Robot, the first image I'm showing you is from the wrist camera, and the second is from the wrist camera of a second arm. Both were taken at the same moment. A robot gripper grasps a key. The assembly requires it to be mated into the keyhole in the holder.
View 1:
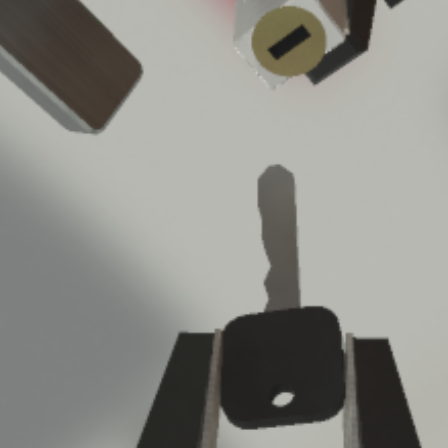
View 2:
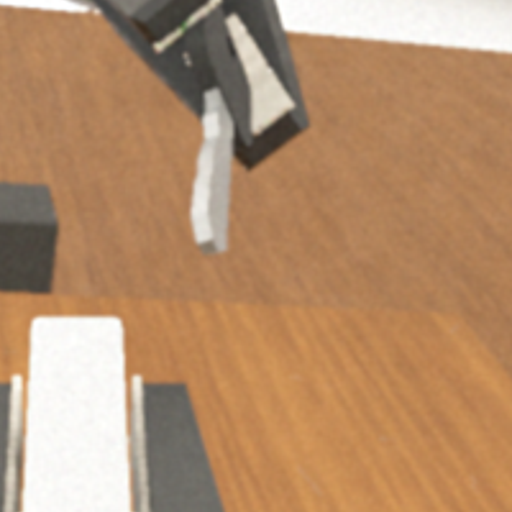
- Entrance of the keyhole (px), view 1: (289, 42)
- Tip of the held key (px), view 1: (275, 168)
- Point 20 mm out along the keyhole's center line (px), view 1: (290, 110)
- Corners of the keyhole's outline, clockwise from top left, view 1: (266, 49), (302, 23), (311, 35), (276, 60)
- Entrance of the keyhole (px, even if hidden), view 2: (76, 365)
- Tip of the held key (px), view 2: (207, 246)
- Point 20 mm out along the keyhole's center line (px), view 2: (76, 278)
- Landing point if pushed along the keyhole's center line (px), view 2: (210, 267)
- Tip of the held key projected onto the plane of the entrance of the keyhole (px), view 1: (275, 154)
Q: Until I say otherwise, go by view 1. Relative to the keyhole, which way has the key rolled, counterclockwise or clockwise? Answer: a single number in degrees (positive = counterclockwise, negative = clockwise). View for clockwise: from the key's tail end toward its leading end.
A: -26.6
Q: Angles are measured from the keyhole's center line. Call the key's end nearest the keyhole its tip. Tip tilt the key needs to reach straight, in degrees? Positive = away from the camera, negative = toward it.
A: +8.1°
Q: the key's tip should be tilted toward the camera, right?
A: no
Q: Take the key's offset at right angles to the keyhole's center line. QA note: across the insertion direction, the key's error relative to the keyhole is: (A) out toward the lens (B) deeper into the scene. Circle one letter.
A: B
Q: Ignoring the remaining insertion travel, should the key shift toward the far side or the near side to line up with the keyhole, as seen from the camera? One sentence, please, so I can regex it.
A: It should shift toward the near side.
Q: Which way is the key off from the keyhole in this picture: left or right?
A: left
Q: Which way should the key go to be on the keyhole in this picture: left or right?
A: right
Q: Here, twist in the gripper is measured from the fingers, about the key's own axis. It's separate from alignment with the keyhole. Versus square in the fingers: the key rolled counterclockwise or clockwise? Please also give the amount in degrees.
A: Counterclockwise, 11.6°
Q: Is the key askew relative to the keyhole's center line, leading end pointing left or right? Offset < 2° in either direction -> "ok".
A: ok
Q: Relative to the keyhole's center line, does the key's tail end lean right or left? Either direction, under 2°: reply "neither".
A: neither
